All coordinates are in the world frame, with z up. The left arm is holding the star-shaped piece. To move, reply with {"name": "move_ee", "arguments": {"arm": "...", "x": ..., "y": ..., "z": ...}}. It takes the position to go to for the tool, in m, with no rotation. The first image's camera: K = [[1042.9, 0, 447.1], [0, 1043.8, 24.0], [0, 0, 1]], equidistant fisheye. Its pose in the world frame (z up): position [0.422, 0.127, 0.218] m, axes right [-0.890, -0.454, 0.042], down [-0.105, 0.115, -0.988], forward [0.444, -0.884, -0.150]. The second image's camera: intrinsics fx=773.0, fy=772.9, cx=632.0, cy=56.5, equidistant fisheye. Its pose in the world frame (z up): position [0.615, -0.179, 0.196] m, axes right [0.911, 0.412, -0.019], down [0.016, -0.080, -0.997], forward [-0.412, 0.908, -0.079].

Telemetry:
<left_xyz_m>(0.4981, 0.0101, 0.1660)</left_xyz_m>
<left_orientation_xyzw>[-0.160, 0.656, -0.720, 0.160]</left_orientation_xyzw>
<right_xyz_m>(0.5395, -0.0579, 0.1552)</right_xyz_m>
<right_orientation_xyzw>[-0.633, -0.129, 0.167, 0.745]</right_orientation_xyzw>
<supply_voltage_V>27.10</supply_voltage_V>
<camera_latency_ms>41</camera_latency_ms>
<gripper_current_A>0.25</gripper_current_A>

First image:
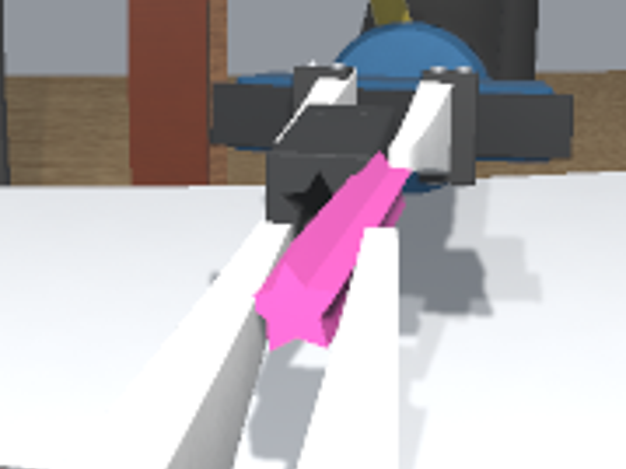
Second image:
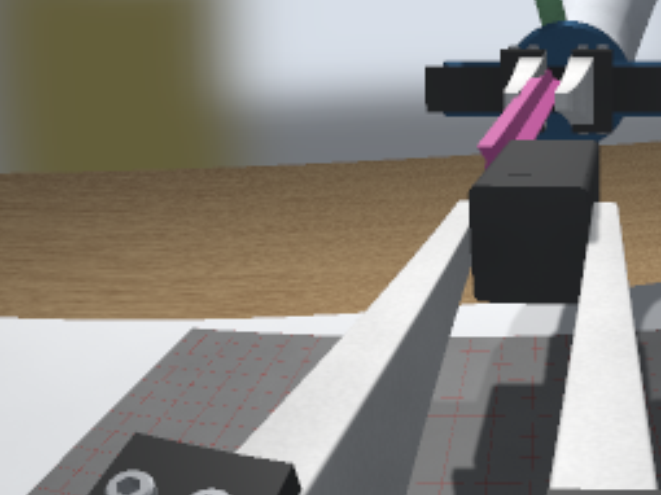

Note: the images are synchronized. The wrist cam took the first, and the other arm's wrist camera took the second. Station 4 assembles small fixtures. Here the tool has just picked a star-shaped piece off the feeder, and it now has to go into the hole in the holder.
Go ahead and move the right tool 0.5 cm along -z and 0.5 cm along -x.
{"name": "move_ee", "arguments": {"arm": "right", "x": 0.5345, "y": -0.0579, "z": 0.1502}}
